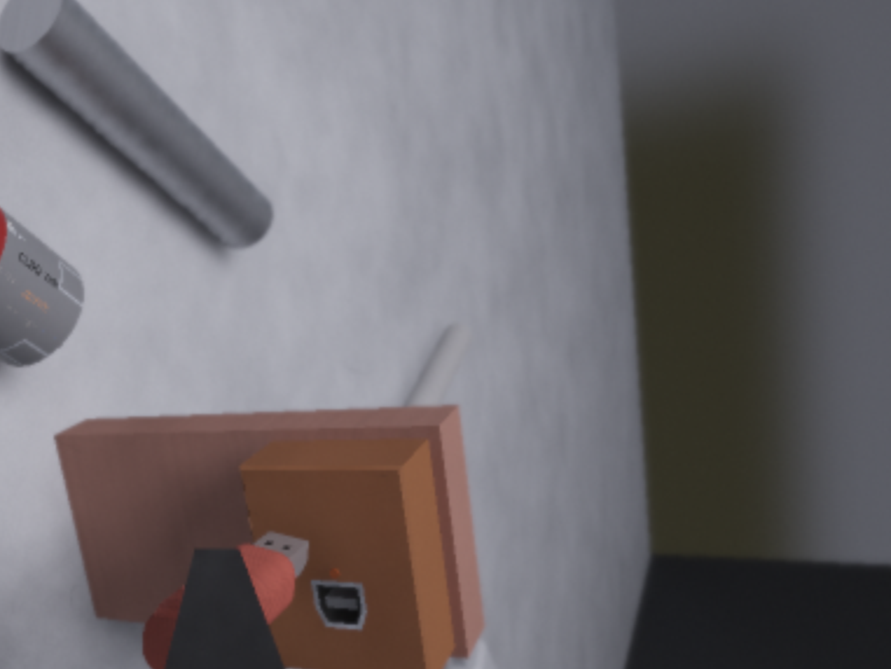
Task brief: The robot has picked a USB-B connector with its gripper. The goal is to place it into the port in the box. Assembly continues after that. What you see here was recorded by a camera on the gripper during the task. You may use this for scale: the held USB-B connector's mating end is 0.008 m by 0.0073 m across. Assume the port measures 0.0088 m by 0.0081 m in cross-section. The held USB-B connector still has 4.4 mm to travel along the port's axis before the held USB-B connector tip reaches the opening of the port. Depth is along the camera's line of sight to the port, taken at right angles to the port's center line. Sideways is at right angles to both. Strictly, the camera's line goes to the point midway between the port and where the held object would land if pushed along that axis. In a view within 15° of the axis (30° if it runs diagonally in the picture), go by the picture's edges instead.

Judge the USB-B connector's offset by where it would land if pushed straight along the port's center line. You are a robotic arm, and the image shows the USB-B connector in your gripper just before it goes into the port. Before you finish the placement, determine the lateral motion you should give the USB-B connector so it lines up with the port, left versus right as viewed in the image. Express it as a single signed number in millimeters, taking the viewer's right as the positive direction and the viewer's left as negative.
+14 mm
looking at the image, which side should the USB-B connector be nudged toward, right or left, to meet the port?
right
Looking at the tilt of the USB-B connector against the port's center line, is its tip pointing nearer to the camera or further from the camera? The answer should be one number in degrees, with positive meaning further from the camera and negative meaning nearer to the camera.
6.1
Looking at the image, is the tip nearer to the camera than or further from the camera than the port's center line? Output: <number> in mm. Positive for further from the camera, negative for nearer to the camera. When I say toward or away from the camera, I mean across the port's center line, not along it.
-4
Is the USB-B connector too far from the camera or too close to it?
Too close to the camera, by 4 mm.
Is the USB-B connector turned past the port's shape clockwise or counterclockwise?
clockwise
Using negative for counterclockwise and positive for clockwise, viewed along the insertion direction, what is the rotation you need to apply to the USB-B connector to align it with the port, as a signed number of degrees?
-12.7°
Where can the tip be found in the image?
[288, 553]
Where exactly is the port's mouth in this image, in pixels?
[340, 605]
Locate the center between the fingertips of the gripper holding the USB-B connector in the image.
[216, 600]
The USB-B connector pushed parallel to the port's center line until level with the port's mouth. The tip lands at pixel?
[297, 544]
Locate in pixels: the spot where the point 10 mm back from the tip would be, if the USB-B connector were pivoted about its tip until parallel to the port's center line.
[265, 576]
